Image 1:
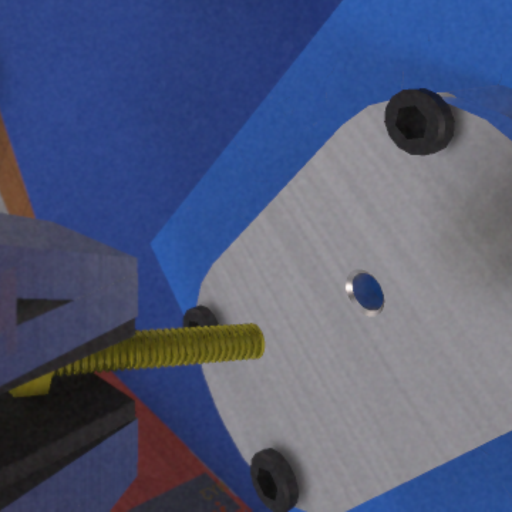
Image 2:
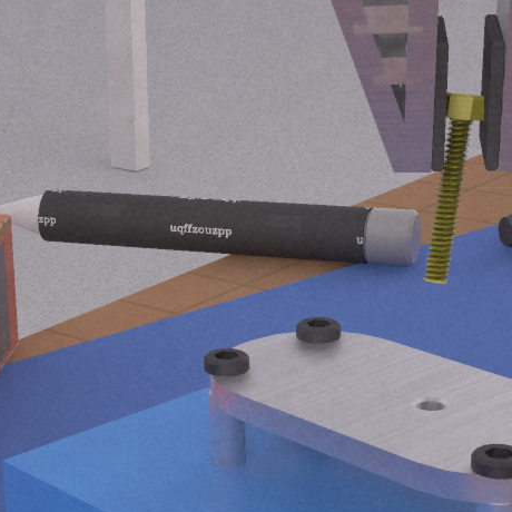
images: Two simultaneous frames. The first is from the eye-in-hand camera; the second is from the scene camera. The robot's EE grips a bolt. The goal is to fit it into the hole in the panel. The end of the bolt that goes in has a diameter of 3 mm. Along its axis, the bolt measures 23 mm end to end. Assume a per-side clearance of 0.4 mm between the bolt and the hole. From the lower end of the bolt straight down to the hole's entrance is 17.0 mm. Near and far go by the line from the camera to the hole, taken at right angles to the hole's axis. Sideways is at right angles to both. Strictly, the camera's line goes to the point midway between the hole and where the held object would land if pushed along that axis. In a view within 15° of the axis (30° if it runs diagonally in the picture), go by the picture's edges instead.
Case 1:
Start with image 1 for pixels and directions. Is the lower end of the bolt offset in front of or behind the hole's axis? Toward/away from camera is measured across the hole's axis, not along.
in front
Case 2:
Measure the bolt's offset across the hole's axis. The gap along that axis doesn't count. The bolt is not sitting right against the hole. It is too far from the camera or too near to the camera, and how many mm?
Too near to the camera, by 1.0 mm.
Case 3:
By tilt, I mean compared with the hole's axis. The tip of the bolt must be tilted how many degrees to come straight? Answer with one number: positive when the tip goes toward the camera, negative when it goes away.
-3°
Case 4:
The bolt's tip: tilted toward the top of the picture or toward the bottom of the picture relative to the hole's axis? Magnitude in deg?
12° down
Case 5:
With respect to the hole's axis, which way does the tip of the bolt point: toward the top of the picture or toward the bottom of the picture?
down
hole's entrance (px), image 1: (364, 292)
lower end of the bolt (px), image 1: (255, 340)
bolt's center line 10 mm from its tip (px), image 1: (158, 348)
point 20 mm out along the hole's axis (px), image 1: (222, 344)
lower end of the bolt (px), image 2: (435, 281)
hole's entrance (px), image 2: (430, 403)
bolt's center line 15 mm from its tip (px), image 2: (454, 161)
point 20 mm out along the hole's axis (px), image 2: (435, 255)
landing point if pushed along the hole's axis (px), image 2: (431, 407)
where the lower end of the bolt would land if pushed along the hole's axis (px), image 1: (374, 296)
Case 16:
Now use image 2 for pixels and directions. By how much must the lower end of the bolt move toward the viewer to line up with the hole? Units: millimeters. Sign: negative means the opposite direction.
-1.2
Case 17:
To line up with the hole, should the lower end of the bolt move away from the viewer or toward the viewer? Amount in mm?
1.2 mm away
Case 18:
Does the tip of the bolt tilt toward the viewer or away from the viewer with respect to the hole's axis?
toward
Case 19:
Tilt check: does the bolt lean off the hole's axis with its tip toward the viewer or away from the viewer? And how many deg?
10° toward
